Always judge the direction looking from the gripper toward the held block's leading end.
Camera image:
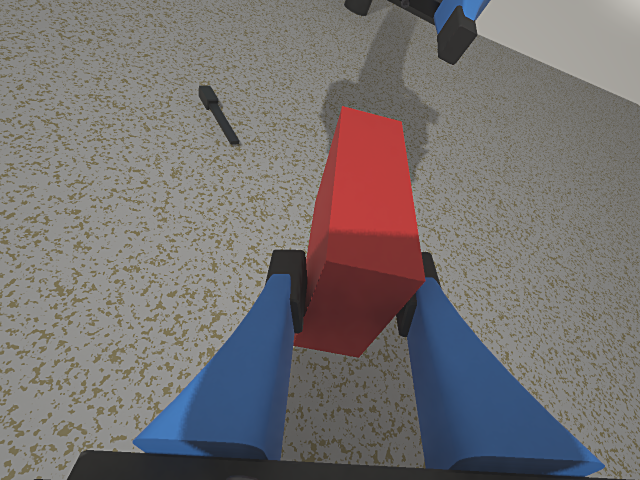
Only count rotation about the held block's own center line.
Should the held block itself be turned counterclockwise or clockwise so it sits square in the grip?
Counterclockwise
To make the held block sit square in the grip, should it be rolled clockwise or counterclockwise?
Counterclockwise
